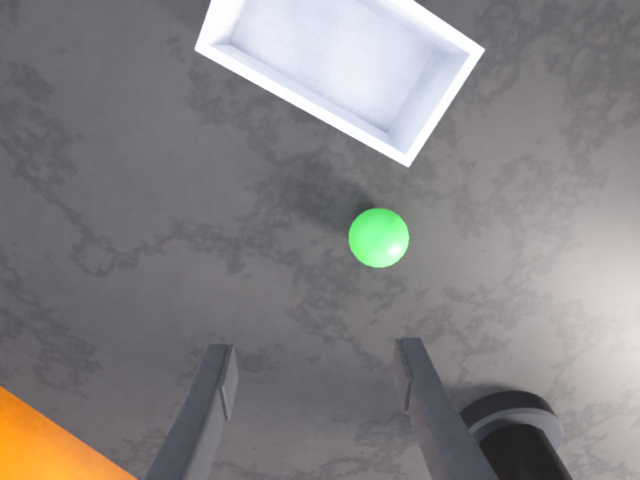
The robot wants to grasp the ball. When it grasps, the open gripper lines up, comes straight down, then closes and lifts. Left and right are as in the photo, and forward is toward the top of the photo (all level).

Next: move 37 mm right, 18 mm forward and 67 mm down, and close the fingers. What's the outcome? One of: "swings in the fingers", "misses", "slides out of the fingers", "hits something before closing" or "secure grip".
slides out of the fingers

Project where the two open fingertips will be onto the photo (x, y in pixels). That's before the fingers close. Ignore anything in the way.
(319, 247) and (437, 244)

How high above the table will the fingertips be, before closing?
33 mm
